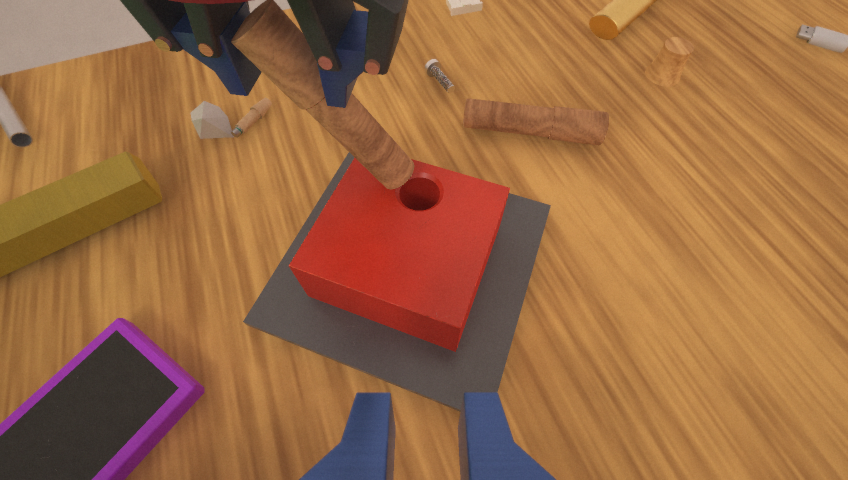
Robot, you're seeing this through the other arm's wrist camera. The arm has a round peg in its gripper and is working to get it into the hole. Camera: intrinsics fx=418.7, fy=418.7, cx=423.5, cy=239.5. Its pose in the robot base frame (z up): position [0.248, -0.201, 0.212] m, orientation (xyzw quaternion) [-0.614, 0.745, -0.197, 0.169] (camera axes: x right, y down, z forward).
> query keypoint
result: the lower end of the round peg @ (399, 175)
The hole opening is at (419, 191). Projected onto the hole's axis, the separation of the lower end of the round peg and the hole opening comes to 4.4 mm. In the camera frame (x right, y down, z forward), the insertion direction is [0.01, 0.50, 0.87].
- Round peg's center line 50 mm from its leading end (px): (324, 96)
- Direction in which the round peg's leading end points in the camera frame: [0.54, 0.50, 0.68]
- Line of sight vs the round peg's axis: 56°
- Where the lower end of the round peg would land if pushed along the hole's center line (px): (400, 180)
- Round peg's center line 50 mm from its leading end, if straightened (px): (391, 87)

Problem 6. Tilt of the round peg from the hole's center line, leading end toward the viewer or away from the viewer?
Toward

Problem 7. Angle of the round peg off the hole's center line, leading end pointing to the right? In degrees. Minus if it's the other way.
32

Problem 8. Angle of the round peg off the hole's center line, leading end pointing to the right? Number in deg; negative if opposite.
32

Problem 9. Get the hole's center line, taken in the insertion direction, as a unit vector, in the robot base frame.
[0.00, 0.00, -1.00]

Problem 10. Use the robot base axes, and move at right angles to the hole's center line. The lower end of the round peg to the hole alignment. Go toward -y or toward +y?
-y

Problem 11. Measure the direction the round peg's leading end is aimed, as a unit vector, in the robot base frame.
[-0.19, -0.50, -0.84]

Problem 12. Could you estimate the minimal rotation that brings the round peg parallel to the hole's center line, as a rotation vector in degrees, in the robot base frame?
[31, -11, 0]

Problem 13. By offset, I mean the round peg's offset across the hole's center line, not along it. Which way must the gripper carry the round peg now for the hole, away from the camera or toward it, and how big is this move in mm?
Toward the camera, 7 mm.

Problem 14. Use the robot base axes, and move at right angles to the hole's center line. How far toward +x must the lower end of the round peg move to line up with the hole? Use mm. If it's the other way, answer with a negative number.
-8
